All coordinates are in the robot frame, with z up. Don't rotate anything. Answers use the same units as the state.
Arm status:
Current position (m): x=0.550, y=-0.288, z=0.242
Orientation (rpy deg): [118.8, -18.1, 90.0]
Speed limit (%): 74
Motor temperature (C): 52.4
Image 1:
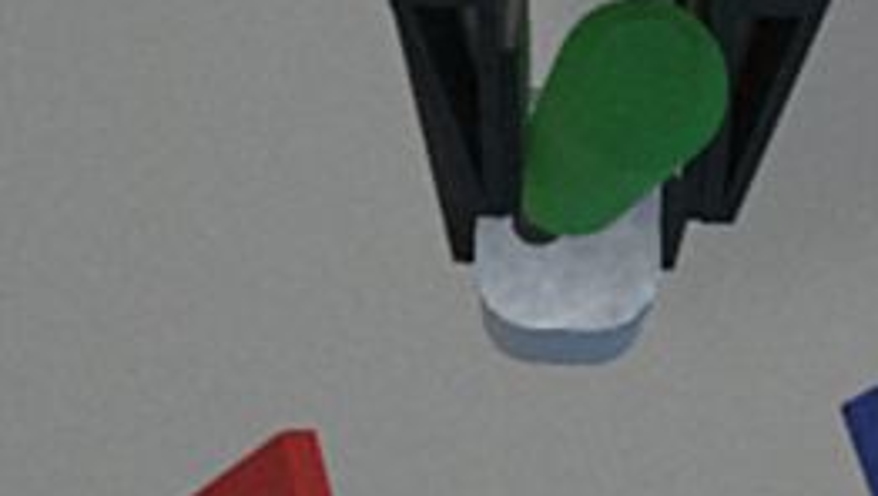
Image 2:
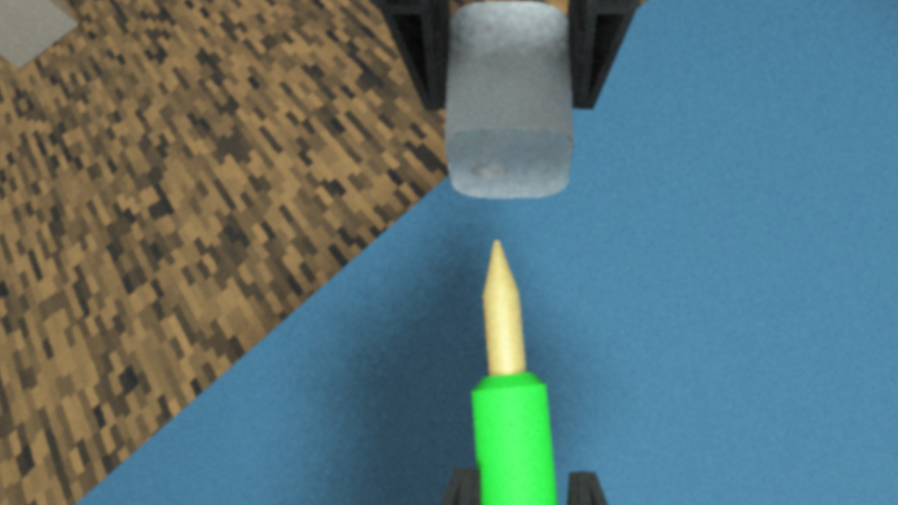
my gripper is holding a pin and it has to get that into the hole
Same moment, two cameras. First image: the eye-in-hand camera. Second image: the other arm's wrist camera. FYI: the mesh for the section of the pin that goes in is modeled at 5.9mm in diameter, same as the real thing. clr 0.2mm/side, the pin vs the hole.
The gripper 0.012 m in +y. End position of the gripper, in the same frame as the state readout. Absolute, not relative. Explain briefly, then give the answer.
Now at x=0.550, y=-0.288, z=0.242
Move by x=0.000, y=0.012, z=0.000
x: 0.550 + 0.000 = 0.550
y: -0.288 + 0.012 = -0.276
z: 0.242 + 0.000 = 0.242
So: x=0.550, y=-0.276, z=0.242
